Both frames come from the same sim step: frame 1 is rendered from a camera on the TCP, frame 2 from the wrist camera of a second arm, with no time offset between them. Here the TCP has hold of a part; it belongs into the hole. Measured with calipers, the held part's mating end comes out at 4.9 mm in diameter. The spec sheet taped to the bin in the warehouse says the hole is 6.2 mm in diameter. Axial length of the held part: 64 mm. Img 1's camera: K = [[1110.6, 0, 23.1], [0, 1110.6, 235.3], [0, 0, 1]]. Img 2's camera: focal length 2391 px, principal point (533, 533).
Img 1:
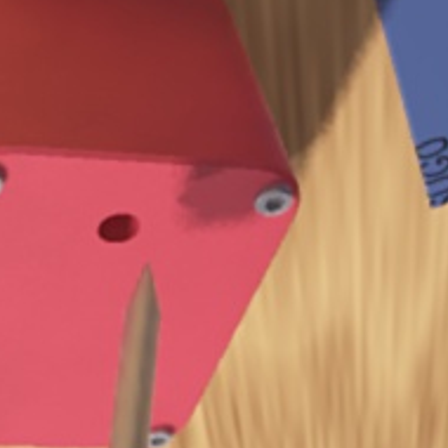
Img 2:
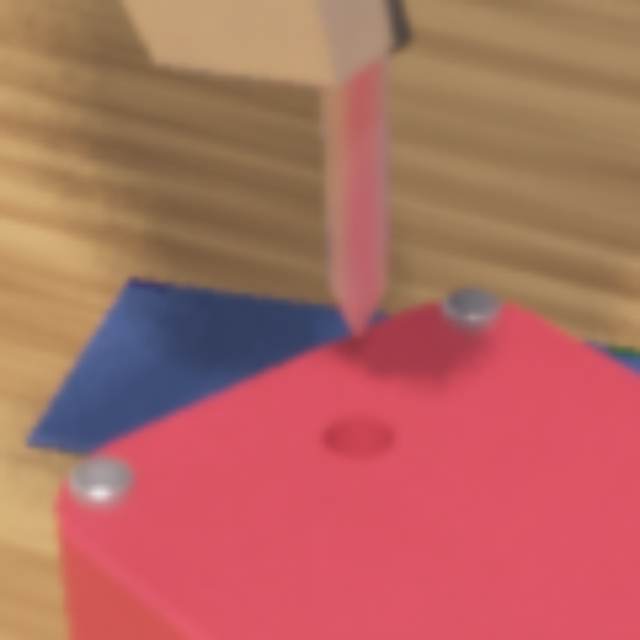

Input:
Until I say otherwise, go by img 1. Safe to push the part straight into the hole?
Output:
Not yet. Swing the part's tail end 17 degrees right and 9 degrees to the near side, pivoting on its leading end. Move the part 2.7 mm left and 1.4 mm to the far side. Then push it straight in.
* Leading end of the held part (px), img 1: (147, 263)
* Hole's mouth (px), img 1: (118, 228)
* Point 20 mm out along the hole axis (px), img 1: (145, 341)
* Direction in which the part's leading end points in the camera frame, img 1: [0.15, -0.85, 0.50]
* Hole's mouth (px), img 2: (359, 437)
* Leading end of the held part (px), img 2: (358, 333)
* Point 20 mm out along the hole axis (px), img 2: (357, 233)
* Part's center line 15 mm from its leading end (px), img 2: (357, 215)
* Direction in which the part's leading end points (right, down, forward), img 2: [-0.05, 0.55, 0.84]
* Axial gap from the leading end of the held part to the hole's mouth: 8.6 mm
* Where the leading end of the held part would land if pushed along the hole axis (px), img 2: (359, 416)
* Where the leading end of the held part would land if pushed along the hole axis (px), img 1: (136, 217)
